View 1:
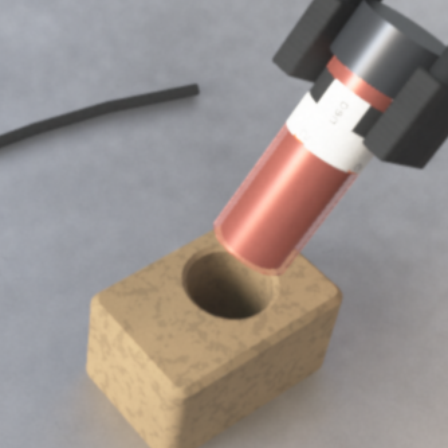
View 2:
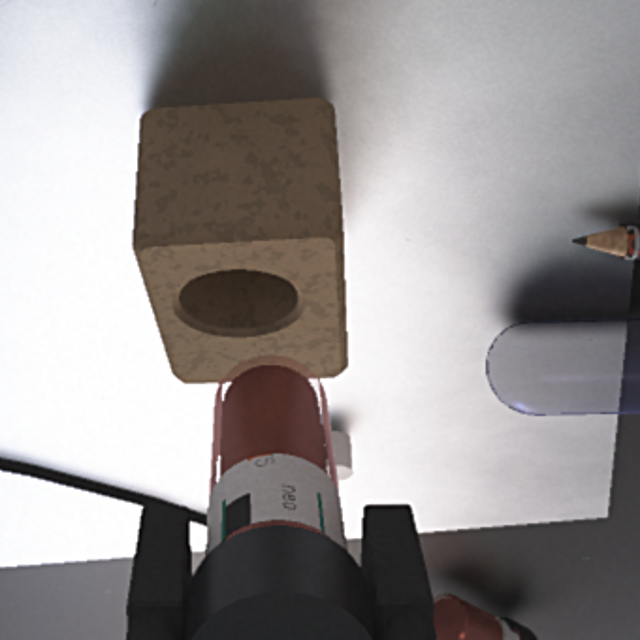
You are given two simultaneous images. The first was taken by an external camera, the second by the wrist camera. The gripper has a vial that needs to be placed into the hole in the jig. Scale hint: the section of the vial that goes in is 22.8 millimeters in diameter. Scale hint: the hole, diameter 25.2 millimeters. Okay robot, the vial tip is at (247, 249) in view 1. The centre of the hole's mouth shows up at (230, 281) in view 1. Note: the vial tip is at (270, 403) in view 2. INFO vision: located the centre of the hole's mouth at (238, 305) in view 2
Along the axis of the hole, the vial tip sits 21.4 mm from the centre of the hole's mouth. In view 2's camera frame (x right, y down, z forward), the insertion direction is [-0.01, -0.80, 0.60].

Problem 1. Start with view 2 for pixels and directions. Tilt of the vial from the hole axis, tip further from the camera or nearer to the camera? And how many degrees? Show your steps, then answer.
If it were straight, the vial would be seen about 64° from end-on
It's seen about 31° from end-on
Its back end leans 64 - 31 = 33° nearer to the camera, so its tip points further from the camera
So: 33° further

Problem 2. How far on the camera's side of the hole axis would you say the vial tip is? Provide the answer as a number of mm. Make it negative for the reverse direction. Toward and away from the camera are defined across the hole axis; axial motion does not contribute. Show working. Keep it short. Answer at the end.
View 2: tip at (270, 403), hole at (238, 305)
View 1: tip at (247, 249), hole at (230, 281)
Let g be the gap along the axis, d the offset away from view 2's camera, and s the offset to the right in view 2
s ≈ 6.2 mm
In view 2 it looks 19.6 mm out along the axis: 0.86 g + 0.51 d - 0.01 s = 19.6
In view 1 it looks 9.2 mm out along the axis: 0.65 g - 0.54 d - 0.54 s = 9.2
Solving: g = 21.4 mm, d = 2.5 mm
So: -2.5
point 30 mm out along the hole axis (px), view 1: (244, 210)
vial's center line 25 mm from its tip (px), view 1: (300, 178)
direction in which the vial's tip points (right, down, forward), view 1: [-0.49, 0.78, 0.40]
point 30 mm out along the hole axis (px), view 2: (239, 439)
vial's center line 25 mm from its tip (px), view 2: (273, 475)
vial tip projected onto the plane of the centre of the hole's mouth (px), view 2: (268, 310)
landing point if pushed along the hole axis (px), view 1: (236, 299)

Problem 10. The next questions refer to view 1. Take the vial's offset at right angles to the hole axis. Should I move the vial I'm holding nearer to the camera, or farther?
I should move it farther.

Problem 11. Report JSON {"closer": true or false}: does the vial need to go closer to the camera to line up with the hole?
{"closer": false}
